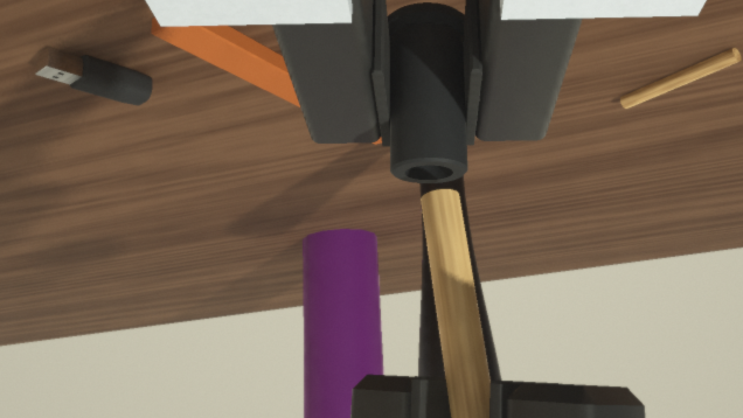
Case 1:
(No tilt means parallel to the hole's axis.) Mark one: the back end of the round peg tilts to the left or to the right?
right
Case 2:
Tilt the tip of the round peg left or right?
Right
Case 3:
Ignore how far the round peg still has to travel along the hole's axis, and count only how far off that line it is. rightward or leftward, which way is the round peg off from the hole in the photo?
rightward
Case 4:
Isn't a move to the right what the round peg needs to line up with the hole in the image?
No
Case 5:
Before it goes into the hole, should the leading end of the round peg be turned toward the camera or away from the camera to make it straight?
toward
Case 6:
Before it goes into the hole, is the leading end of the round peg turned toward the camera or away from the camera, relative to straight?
away
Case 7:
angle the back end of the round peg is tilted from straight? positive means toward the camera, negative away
+7°
